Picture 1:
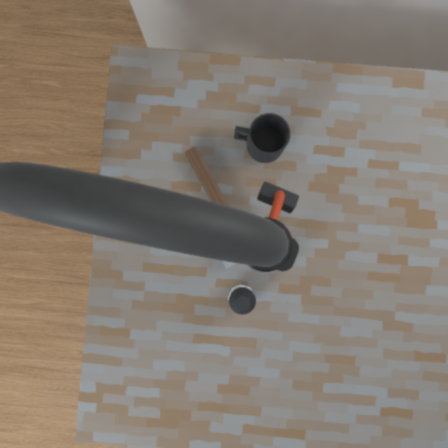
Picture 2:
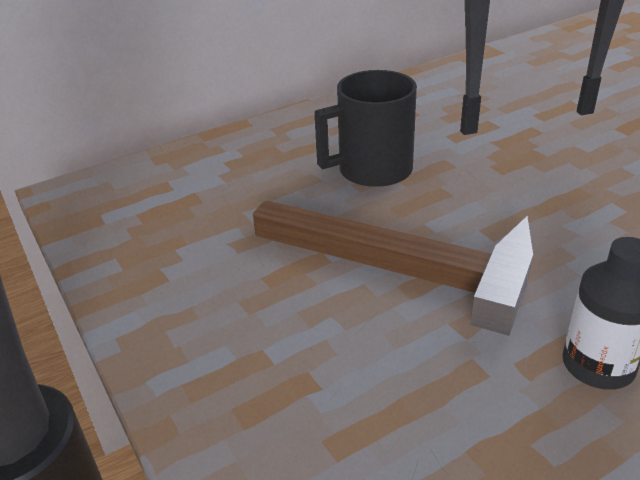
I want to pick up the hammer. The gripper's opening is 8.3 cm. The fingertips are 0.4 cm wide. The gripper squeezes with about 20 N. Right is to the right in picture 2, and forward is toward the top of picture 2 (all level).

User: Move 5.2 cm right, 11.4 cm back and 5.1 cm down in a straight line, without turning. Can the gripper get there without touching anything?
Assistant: Yes.
